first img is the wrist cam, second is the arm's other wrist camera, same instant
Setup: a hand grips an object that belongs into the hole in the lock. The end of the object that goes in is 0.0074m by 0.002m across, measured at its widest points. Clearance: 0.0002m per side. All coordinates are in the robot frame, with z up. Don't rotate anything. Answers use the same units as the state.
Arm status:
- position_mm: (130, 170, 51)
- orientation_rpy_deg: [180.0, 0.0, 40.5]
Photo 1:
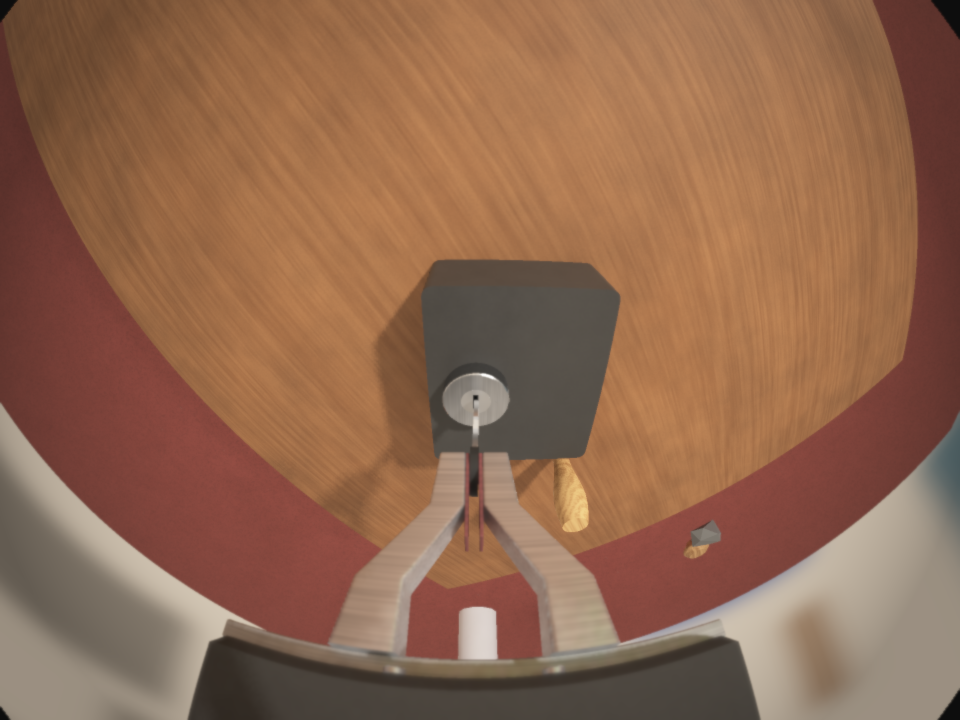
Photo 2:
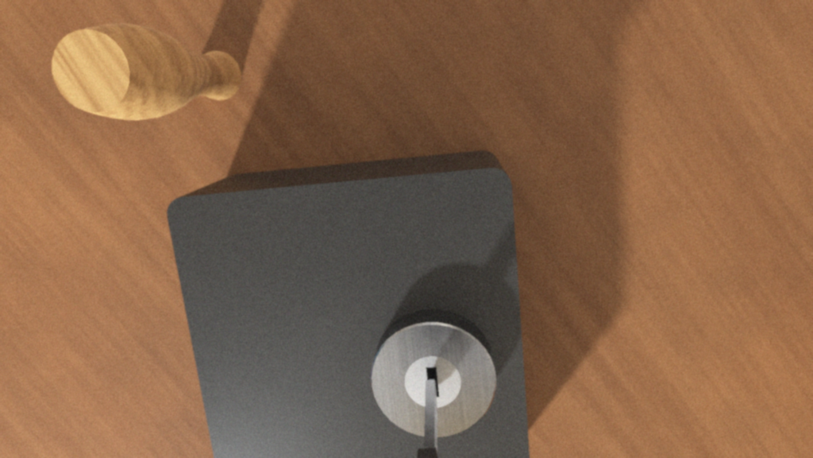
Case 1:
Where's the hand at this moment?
(130, 170, 51)

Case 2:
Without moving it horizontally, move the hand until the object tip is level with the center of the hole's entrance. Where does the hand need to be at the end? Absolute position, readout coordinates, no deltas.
(130, 170, 50)
